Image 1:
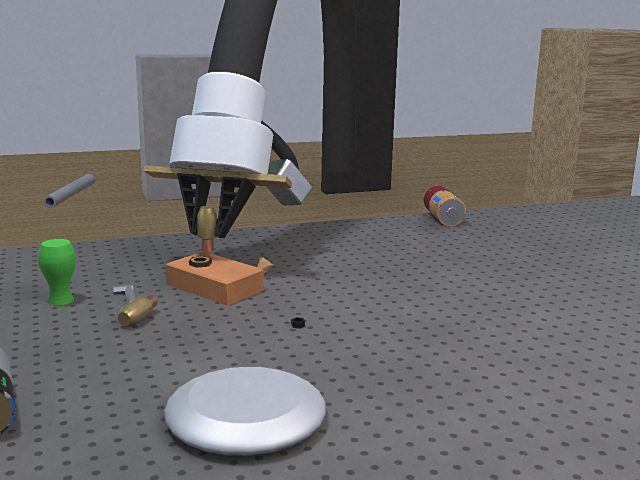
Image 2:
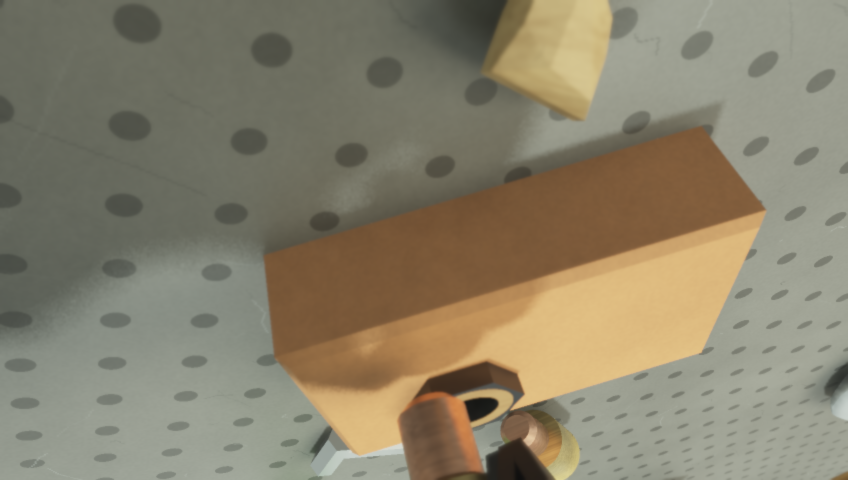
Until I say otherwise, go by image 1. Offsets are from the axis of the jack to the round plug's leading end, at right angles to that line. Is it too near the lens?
No

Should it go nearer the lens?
Yes

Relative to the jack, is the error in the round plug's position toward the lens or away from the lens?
Away from the lens

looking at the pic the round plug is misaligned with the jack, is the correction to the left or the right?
to the left
